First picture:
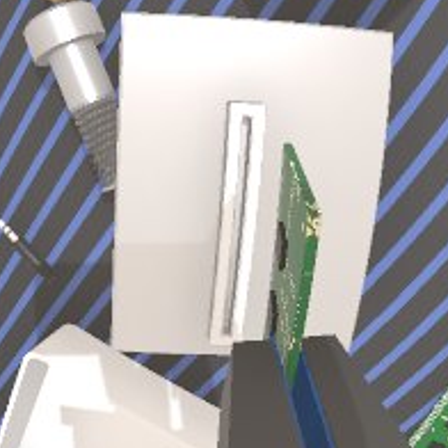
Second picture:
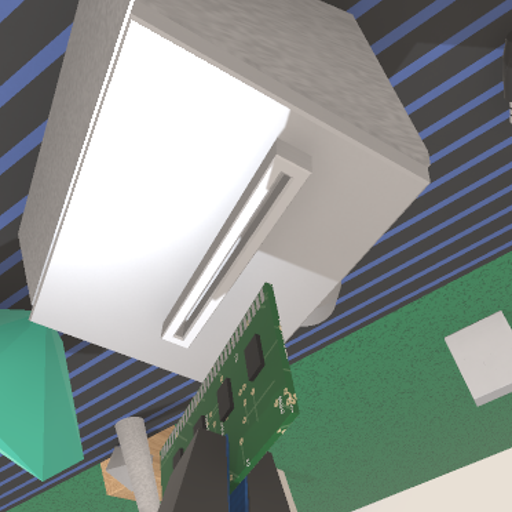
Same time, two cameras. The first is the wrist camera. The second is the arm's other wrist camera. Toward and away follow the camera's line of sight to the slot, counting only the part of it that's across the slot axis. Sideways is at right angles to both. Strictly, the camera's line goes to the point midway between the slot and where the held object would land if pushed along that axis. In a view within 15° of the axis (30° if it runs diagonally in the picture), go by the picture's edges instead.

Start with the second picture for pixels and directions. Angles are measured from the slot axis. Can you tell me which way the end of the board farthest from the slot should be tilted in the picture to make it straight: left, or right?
Left
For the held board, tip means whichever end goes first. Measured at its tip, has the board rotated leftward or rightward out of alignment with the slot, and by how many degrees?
Leftward, 9°
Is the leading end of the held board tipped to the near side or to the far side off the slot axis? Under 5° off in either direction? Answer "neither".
neither
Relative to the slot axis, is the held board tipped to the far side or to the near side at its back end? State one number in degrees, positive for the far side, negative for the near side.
-3
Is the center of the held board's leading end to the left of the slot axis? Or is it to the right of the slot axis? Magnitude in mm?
Left, 1.6 mm
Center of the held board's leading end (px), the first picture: (272, 292)
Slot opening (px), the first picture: (238, 234)
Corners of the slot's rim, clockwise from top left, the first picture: (243, 118), (252, 118), (230, 335), (222, 335)
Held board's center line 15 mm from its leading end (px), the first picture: (277, 335)
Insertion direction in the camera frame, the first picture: [0.05, -0.17, 0.98]
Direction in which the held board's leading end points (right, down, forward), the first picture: [0.19, -0.27, 0.94]
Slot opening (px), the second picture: (224, 269)
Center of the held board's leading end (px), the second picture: (207, 380)
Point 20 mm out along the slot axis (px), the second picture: (219, 322)
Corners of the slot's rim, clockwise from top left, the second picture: (280, 175), (289, 180), (182, 338), (175, 335)
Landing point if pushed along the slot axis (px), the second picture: (218, 269)
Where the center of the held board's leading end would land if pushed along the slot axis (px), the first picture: (243, 231)
